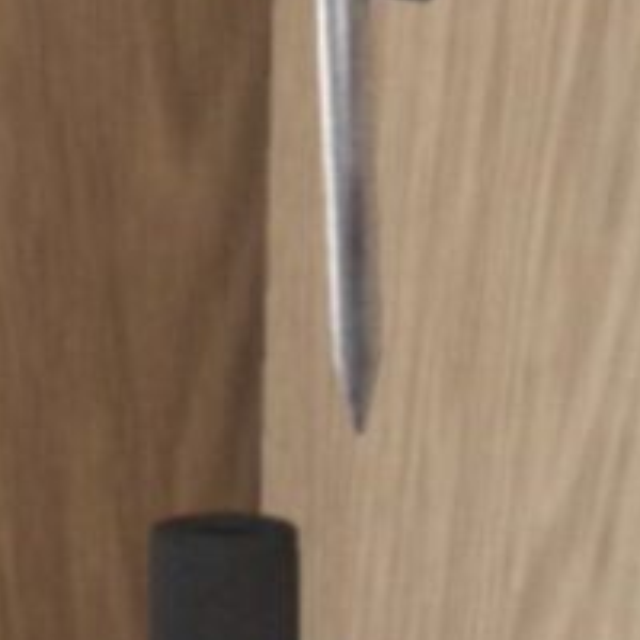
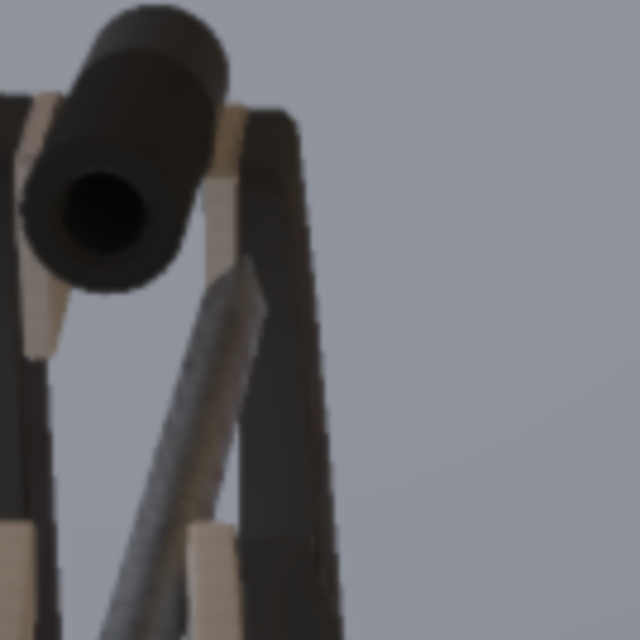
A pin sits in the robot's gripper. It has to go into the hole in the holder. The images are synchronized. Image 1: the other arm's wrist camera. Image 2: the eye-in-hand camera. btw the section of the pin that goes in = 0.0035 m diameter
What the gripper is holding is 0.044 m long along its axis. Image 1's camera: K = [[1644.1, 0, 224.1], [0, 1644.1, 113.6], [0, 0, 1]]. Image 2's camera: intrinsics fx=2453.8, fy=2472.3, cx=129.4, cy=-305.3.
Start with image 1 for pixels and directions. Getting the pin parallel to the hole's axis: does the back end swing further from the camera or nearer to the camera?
Further
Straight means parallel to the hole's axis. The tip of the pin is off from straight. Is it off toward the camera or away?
away
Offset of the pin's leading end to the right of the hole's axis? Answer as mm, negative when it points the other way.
9.1
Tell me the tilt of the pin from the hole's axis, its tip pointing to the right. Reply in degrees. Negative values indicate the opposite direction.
2
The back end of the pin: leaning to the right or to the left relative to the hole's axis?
Left
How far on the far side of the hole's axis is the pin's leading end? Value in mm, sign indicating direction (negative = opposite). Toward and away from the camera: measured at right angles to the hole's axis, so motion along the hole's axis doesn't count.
0.9
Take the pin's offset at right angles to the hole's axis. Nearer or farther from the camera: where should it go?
nearer
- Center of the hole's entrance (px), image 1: (224, 524)
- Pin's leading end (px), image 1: (360, 433)
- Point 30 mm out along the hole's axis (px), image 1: (224, 76)
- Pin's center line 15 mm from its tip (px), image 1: (351, 211)
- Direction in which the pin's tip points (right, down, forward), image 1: [0.04, 1.00, 0.04]
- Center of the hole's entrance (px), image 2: (101, 217)
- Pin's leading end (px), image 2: (246, 259)
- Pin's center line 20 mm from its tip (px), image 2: (190, 459)
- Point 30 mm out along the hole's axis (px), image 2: (6, 459)
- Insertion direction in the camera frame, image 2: [0.14, -0.17, 0.97]
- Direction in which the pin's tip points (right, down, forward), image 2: [0.18, -0.27, 0.95]
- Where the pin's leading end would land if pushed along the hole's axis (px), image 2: (255, 219)
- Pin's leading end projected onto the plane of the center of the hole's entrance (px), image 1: (360, 523)
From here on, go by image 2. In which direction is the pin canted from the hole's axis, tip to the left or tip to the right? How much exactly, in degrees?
1 degree right
